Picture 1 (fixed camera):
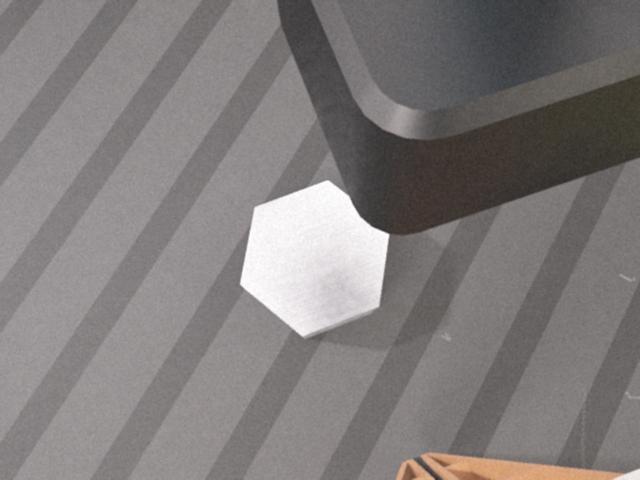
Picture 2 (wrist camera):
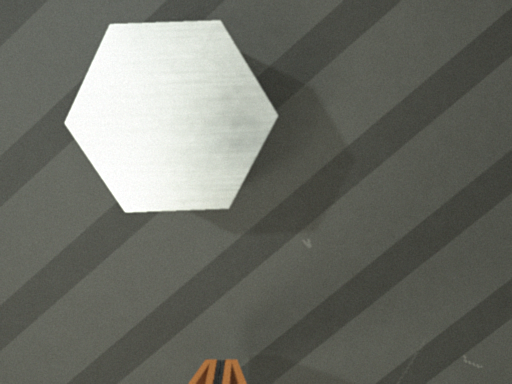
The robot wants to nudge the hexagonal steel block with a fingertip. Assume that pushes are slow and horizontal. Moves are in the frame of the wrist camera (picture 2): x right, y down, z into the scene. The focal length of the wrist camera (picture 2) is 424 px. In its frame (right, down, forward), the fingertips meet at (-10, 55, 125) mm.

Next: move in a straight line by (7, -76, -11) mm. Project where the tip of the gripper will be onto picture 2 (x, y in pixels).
(243, 113)

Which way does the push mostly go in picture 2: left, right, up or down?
up

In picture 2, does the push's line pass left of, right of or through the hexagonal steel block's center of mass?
Right of it

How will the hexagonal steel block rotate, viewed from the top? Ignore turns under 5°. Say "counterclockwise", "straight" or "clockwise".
counterclockwise
